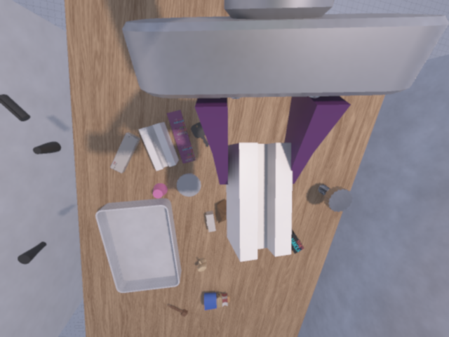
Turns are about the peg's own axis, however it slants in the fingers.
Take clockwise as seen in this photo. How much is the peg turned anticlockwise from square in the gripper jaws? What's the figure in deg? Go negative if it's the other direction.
+13
